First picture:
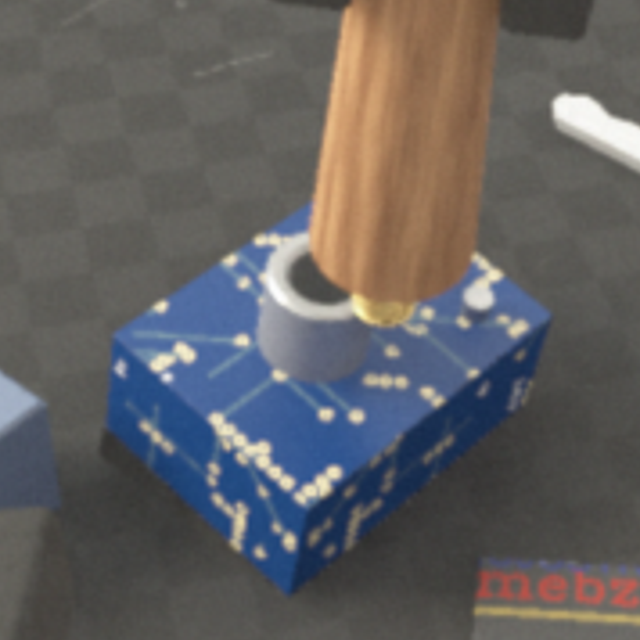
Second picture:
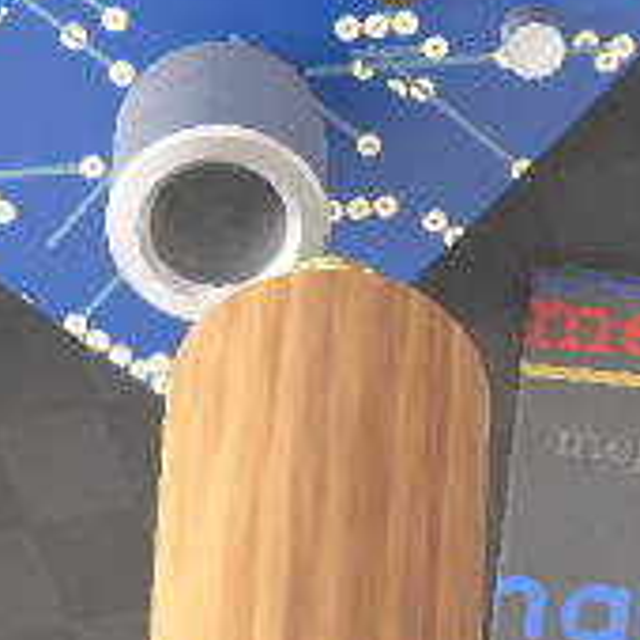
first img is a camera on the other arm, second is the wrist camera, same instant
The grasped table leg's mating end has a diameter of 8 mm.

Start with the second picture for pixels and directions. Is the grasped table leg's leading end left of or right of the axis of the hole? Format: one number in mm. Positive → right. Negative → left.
7

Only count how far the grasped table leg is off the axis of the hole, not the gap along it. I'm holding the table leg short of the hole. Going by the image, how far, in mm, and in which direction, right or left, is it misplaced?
7 mm, right

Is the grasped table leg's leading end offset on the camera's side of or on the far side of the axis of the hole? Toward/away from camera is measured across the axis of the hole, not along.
Far side

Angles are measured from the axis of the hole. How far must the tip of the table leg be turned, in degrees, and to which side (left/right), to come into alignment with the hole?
3 degrees, left
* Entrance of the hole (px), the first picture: (325, 273)
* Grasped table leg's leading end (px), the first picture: (384, 303)
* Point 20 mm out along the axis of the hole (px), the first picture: (346, 166)
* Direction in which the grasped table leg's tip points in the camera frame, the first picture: [-0.10, 0.67, 0.74]
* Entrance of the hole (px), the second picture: (218, 231)
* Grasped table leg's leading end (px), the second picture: (332, 304)
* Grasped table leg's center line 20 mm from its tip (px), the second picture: (323, 481)
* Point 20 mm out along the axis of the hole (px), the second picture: (216, 400)
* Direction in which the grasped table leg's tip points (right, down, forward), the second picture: [0.05, -0.61, 0.79]
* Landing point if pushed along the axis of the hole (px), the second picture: (331, 294)
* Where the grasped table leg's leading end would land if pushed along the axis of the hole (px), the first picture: (382, 310)

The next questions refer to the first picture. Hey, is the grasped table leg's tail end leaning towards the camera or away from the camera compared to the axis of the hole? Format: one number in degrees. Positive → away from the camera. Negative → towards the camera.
-1

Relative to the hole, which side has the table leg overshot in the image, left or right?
Right

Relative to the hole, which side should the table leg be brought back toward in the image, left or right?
Left
